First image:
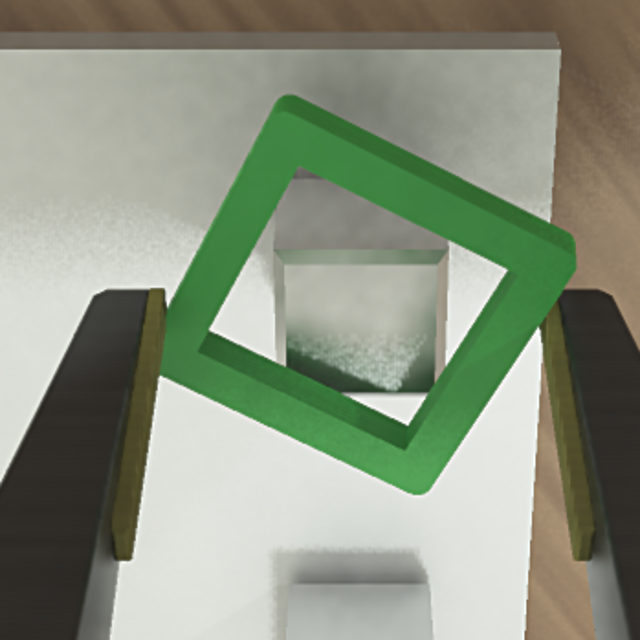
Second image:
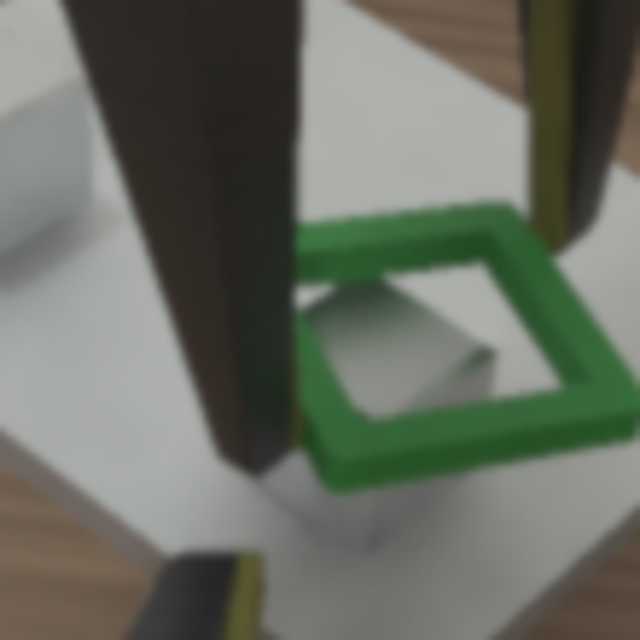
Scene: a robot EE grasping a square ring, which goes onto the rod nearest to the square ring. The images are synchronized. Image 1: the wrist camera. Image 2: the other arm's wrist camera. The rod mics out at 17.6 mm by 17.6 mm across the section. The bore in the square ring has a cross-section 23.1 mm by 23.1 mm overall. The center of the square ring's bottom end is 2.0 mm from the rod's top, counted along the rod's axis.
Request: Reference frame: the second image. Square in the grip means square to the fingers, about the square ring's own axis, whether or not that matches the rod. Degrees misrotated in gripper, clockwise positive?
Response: +27°
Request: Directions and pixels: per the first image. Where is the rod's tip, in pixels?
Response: (360, 330)
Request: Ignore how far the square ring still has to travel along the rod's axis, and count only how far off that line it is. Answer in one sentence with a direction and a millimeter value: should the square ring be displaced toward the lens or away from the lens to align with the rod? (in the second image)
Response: It should be displaced 3.2 mm away from the lens.
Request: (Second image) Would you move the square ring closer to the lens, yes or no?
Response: No
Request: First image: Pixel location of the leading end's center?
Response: (358, 291)
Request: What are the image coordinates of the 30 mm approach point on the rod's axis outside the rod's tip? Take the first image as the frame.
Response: (362, 516)
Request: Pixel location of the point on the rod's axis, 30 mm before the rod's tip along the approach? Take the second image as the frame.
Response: (401, 88)
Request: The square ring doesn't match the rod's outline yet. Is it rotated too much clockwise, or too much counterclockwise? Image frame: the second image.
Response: It's rotated too much clockwise.
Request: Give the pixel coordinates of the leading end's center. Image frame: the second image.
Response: (422, 355)
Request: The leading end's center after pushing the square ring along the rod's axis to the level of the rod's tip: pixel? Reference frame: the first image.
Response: (358, 280)
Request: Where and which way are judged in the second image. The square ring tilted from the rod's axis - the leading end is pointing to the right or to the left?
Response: Left
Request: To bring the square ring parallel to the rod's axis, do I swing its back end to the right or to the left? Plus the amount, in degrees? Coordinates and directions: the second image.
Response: 4° left
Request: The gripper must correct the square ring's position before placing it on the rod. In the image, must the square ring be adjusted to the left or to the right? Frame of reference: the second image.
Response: To the left
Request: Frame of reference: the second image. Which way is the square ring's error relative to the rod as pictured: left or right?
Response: Right
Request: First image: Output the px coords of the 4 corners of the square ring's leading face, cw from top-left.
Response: (283, 87), (581, 237), (425, 473), (148, 341)
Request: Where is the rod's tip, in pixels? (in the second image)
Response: (372, 341)
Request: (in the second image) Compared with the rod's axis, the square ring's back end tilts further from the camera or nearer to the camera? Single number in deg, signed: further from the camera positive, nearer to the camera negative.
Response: 4
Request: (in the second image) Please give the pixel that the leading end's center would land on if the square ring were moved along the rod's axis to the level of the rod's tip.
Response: (419, 370)
